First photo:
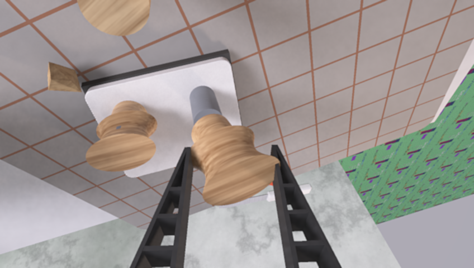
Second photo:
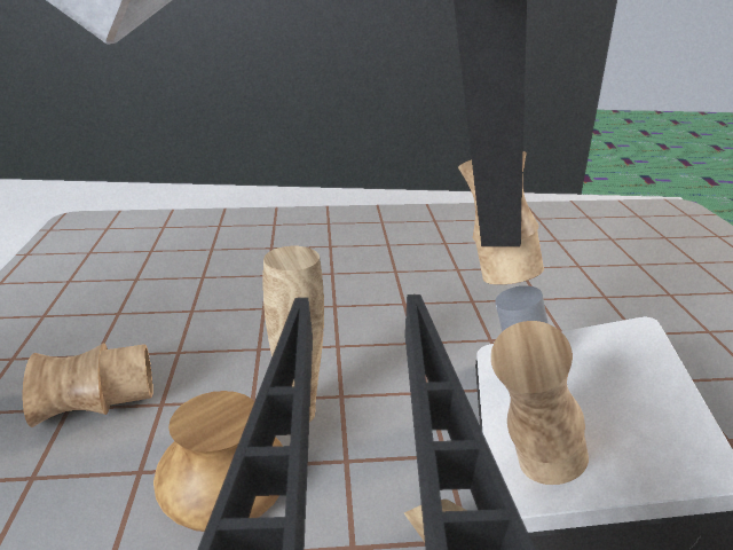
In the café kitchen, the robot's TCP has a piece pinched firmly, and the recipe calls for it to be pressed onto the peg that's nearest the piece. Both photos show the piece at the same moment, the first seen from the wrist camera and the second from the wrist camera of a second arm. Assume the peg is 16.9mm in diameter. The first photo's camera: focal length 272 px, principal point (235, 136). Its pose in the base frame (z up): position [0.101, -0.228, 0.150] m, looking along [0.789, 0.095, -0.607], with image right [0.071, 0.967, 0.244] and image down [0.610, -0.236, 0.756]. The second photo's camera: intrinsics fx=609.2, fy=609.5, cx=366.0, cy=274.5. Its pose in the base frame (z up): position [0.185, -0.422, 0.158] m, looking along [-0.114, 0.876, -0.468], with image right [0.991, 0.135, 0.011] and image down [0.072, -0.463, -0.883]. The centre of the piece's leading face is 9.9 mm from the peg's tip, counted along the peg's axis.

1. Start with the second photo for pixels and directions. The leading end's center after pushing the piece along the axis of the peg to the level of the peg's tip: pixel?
(518, 297)

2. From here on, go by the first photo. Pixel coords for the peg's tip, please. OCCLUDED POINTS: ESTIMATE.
(208, 122)

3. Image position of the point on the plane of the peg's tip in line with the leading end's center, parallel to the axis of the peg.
(208, 122)

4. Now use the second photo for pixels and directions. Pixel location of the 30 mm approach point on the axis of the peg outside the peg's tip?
(502, 223)

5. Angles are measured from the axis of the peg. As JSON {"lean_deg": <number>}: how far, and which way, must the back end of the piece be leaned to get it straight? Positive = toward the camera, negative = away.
{"lean_deg": 11}

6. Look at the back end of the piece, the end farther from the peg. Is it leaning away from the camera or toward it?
Away

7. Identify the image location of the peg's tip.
(518, 297)

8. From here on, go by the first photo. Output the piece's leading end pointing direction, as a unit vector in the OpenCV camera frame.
[-0.39, -0.50, 0.77]

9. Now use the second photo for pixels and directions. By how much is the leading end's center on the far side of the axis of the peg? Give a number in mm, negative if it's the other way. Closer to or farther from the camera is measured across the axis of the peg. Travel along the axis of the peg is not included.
0

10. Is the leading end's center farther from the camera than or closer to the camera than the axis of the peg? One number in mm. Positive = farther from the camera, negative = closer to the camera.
0

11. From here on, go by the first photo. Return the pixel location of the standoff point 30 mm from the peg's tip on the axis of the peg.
(217, 154)

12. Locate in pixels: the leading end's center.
(211, 131)

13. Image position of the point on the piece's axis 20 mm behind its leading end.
(224, 152)

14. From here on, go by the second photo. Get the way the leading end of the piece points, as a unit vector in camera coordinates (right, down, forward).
[0.24, 0.94, 0.25]

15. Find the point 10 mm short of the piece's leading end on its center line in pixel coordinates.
(508, 247)

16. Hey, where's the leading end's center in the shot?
(513, 274)

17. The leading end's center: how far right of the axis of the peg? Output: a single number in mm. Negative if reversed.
0
